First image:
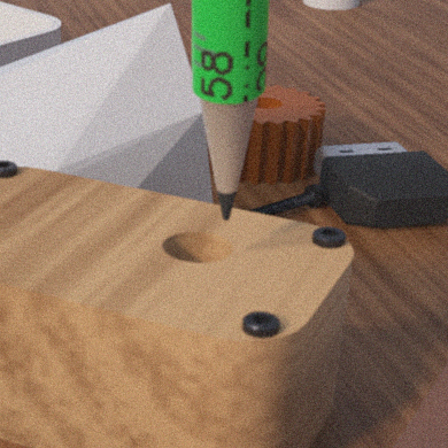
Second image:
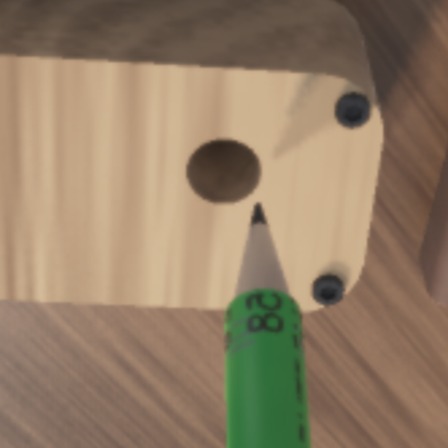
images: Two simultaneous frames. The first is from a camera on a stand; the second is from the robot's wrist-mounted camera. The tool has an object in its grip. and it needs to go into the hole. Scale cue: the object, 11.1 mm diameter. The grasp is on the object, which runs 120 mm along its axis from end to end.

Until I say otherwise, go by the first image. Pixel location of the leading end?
(226, 218)
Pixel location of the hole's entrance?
(197, 247)
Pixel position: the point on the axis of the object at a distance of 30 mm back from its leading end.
(229, 48)
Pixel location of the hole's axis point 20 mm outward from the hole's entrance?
(204, 134)
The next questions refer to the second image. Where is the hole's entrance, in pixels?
(223, 172)
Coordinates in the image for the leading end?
(257, 205)
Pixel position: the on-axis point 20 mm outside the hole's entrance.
(226, 241)
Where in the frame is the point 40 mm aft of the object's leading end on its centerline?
(267, 402)
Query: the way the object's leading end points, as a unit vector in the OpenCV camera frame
[-0.04, -0.73, 0.69]
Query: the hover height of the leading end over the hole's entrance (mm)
7 mm
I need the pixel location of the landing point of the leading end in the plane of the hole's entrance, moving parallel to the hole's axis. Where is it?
(256, 182)
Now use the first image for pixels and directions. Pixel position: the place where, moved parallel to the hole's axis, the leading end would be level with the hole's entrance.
(223, 257)
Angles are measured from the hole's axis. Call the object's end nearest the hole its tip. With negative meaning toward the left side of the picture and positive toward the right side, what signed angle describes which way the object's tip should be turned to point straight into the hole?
-3°
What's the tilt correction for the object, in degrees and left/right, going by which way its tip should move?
3° left
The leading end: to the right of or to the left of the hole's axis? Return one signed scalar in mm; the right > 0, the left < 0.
4
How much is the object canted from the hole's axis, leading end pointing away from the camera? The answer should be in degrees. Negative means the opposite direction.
9
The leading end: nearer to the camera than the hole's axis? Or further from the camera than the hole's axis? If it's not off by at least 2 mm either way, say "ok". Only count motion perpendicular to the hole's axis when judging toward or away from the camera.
Nearer
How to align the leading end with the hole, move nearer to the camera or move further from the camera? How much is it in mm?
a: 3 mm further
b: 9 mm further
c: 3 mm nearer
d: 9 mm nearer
a
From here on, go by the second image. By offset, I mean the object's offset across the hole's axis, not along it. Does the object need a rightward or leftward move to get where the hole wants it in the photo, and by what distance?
Leftward, 5 mm
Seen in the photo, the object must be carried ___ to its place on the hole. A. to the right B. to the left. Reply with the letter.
B
